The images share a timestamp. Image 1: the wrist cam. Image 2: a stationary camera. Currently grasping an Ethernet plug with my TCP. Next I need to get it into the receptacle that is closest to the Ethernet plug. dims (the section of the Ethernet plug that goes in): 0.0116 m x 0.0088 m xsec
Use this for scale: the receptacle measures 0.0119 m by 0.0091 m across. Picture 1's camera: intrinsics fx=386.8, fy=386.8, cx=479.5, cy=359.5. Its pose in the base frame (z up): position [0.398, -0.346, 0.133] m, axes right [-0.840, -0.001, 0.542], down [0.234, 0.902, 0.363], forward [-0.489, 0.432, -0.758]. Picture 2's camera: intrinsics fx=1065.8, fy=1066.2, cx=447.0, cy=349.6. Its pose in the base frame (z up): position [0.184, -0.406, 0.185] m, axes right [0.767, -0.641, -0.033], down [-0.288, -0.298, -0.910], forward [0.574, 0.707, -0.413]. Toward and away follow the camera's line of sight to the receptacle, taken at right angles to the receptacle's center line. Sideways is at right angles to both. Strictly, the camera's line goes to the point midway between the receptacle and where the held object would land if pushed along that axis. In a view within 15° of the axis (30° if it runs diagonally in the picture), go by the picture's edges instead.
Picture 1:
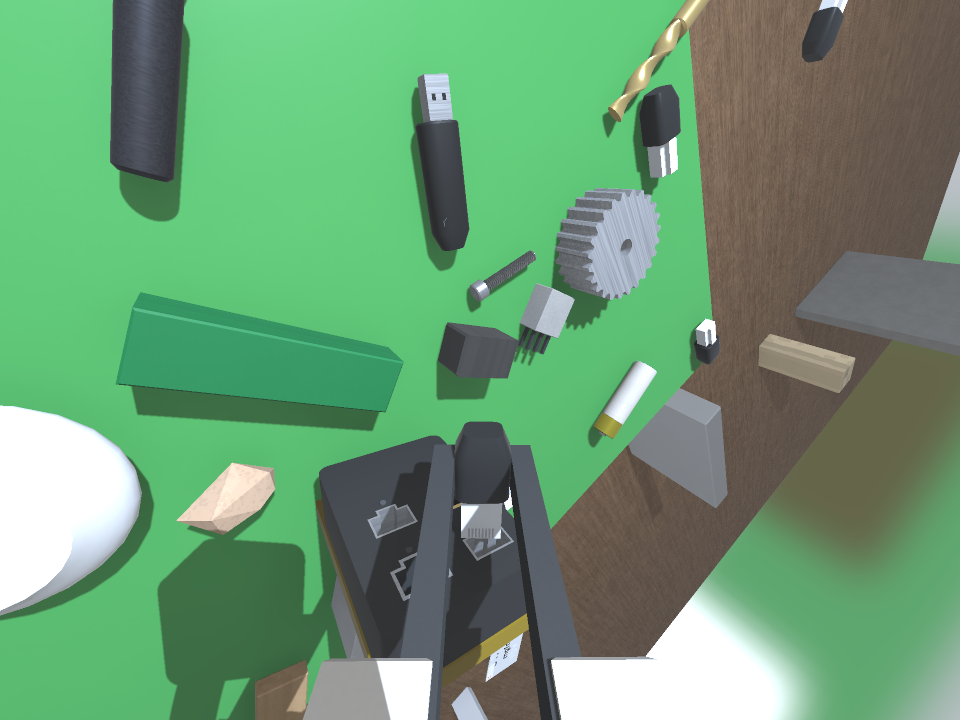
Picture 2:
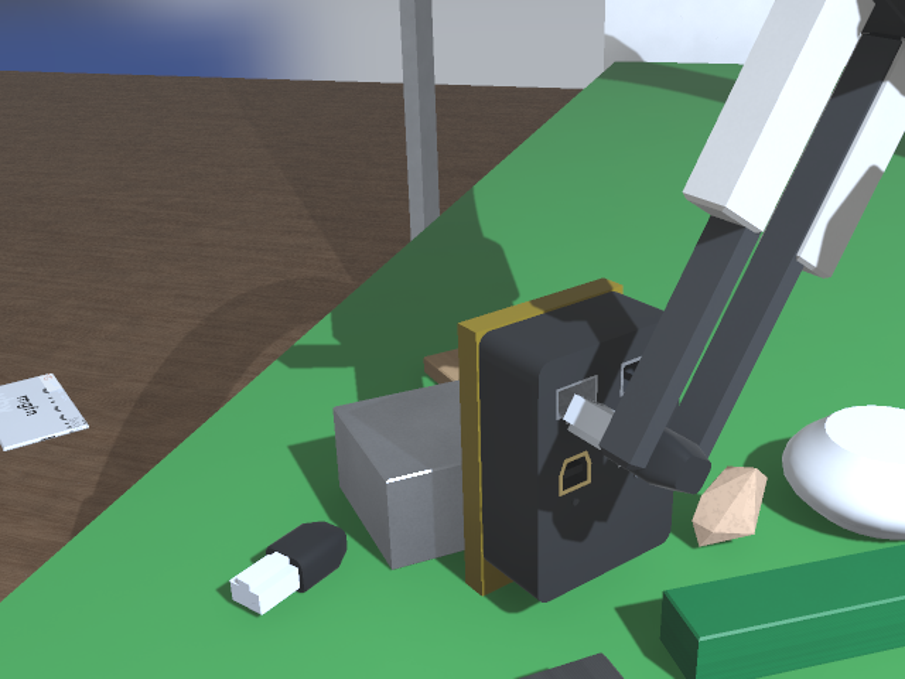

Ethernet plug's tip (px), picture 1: [480, 530]
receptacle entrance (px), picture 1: [488, 540]
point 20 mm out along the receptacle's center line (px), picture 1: [493, 488]
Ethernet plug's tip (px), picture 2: [582, 411]
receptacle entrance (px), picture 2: [576, 397]
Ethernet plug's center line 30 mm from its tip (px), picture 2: [675, 465]
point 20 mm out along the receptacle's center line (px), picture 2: [636, 428]
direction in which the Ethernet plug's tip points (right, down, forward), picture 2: [-0.60, -0.36, 0.72]
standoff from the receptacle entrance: 1.4 mm
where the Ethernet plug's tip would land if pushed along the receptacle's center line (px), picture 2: [578, 409]
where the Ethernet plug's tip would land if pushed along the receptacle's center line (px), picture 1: [480, 533]

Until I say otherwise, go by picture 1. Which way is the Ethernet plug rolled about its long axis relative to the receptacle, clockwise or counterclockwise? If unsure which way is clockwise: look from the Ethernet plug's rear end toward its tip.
clockwise

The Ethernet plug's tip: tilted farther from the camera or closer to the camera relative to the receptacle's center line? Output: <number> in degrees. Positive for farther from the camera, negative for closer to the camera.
-2

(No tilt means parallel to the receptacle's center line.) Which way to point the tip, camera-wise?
Away from the camera.

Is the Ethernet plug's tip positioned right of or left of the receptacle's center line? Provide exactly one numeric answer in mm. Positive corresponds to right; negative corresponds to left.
-2.6

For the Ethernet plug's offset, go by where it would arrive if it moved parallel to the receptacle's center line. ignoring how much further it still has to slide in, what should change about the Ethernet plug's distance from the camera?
make it closer

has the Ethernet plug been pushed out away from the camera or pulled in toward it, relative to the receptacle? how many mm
pushed out away from the camera, 2.3 mm

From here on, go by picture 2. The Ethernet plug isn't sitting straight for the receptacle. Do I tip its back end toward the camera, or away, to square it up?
Toward
